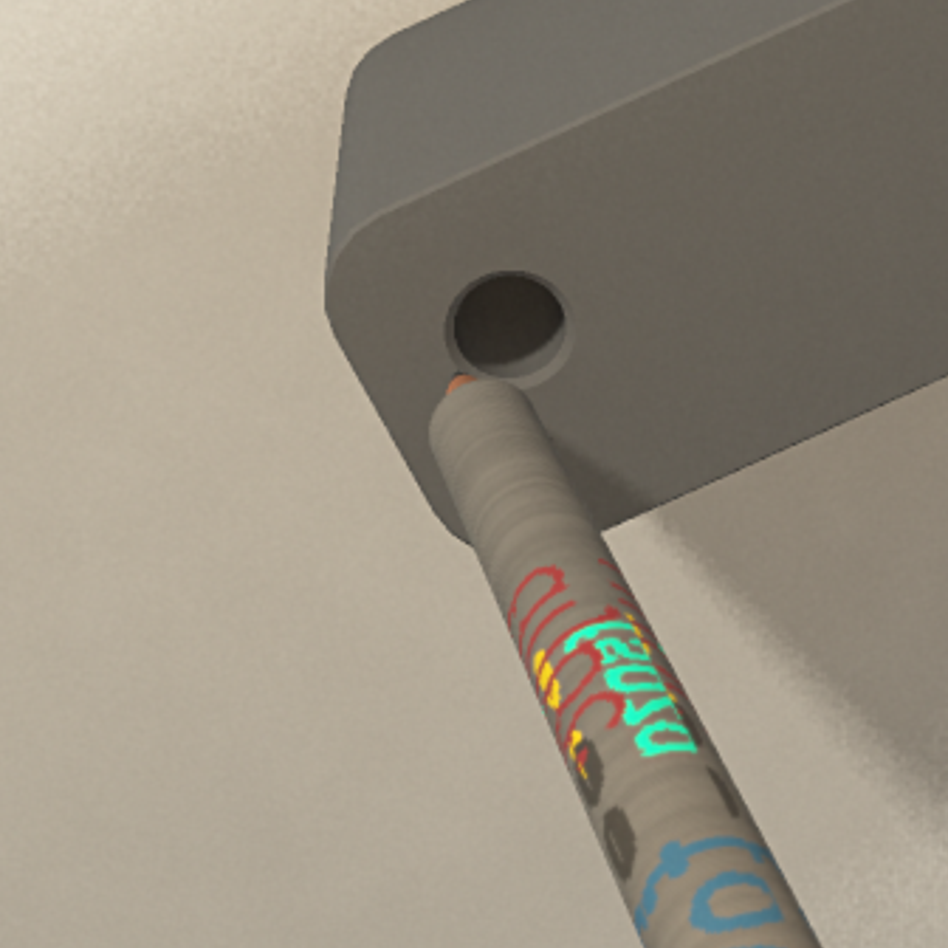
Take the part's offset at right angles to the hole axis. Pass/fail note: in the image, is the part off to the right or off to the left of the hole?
Off to the left
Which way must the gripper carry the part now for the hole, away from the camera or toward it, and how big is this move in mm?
Toward the camera, 2.8 mm.
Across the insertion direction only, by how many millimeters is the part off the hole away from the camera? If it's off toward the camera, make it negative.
+2.8 mm
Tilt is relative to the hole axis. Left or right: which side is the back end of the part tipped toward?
Right
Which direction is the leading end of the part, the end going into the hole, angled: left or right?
left
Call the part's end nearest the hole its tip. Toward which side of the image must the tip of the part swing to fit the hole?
Right
